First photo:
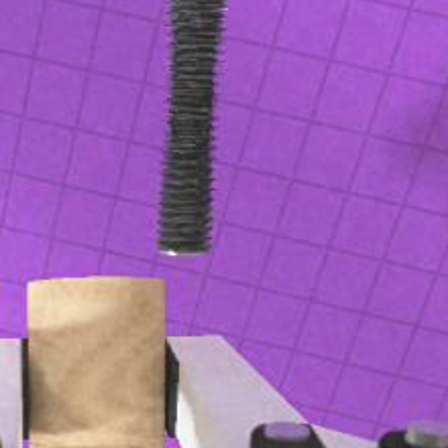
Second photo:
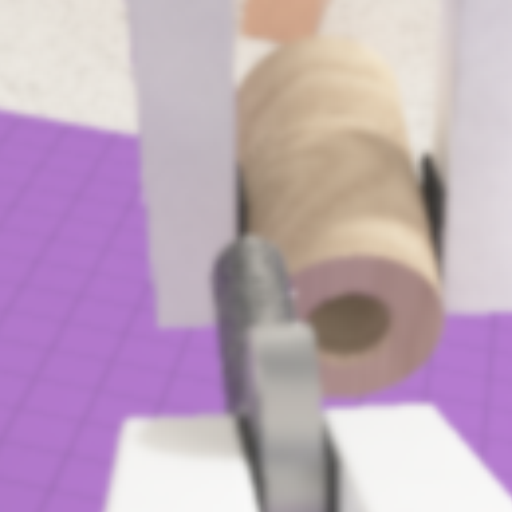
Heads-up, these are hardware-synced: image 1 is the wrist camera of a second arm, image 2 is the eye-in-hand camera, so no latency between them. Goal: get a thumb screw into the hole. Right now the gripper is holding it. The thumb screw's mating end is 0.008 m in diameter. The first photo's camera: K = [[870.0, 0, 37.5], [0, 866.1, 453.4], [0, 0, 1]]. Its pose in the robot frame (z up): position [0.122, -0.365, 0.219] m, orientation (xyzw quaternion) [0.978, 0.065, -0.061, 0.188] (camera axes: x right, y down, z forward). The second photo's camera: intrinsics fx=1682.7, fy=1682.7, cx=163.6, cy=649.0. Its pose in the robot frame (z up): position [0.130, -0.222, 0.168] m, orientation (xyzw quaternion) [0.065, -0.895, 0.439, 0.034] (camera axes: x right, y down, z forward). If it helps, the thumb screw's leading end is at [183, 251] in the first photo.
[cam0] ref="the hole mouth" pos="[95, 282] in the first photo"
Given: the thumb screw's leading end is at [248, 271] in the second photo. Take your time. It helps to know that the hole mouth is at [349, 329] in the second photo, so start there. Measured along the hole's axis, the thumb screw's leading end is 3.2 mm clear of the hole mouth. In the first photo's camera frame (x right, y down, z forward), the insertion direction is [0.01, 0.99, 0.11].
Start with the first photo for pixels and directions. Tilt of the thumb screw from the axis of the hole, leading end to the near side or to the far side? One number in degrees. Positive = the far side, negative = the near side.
16
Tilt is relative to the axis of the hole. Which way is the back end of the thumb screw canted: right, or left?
It's canted right.
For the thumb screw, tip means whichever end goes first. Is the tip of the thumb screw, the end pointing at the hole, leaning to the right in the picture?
No
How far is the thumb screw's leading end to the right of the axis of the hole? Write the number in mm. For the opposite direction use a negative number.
12.7
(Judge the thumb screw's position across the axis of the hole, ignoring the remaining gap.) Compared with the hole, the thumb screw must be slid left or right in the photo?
Left
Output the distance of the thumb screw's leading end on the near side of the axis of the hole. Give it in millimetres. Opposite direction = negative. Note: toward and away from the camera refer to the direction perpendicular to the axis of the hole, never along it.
10.1
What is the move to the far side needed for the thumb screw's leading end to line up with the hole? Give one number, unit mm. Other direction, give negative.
10.1
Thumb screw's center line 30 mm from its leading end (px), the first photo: [196, 11]
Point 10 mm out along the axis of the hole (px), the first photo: [95, 216]
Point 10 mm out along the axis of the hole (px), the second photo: [359, 394]
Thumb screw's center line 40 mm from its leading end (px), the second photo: [279, 476]
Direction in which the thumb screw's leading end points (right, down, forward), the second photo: [-0.03, -0.61, 0.79]
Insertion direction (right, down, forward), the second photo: [-0.04, -0.80, 0.60]
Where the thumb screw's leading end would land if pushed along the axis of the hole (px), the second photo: [246, 251]
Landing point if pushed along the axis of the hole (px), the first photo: [183, 275]
